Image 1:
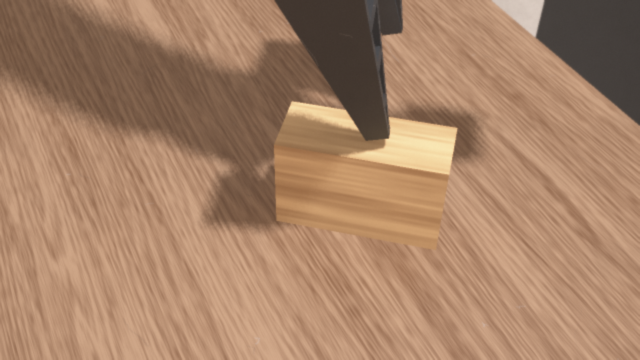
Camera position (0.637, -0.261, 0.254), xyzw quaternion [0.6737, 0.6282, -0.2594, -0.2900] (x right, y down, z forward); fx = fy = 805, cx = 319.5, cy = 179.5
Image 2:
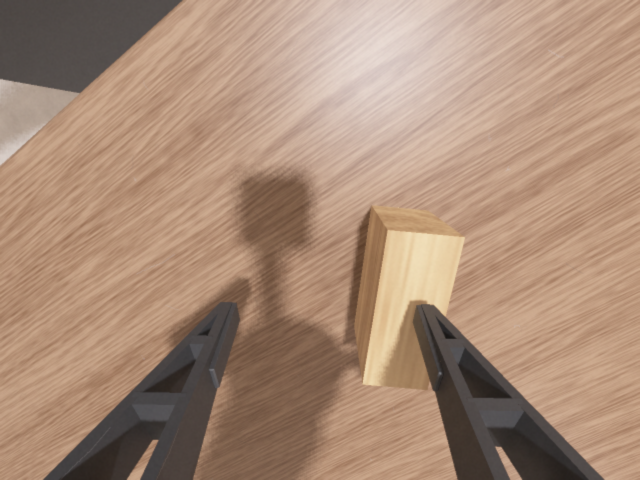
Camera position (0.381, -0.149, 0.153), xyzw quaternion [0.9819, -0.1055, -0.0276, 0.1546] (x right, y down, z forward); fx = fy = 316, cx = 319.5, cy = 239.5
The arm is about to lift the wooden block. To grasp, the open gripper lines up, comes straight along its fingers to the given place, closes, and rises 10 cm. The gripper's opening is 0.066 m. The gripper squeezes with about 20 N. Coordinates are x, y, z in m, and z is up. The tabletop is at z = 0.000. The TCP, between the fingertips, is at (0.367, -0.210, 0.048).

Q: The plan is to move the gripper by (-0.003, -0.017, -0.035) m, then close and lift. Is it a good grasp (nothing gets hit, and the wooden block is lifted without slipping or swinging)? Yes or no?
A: No

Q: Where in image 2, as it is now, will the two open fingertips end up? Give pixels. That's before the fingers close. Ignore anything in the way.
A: (260, 304) and (393, 306)
